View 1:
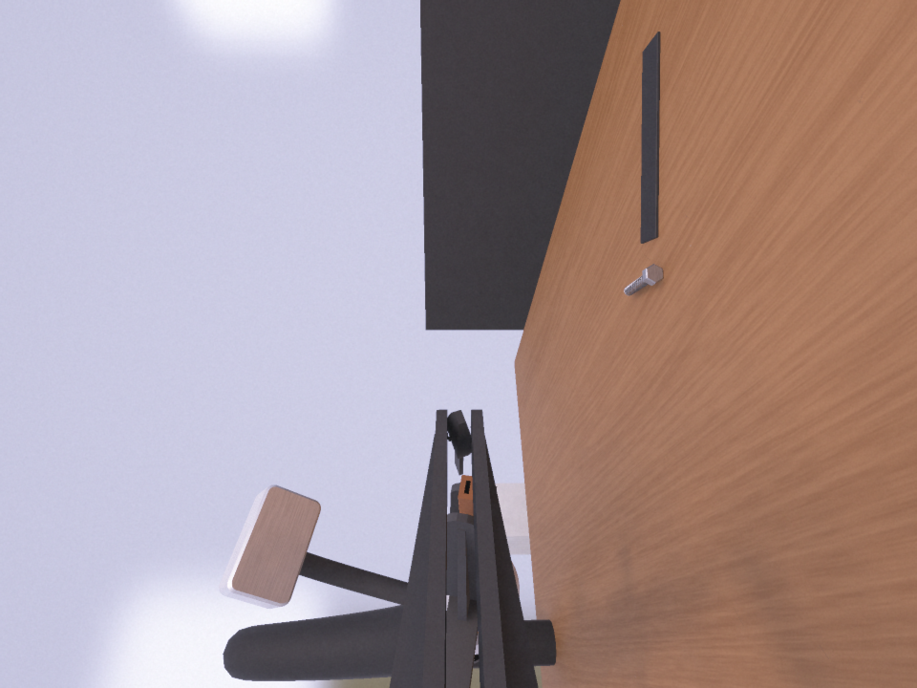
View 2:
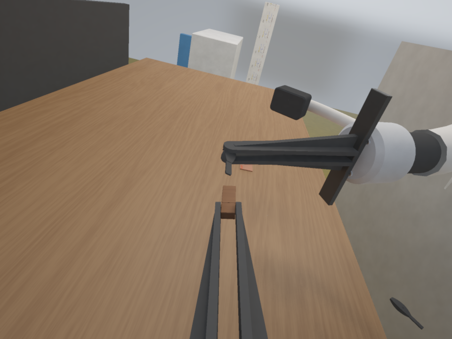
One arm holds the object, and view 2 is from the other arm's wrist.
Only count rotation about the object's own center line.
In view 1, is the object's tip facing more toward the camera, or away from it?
away

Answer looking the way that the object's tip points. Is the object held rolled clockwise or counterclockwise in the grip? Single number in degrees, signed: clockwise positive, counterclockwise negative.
-18

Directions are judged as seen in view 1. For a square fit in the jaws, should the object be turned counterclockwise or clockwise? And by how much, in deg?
clockwise, 18 degrees

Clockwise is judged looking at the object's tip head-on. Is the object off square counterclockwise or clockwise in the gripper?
clockwise
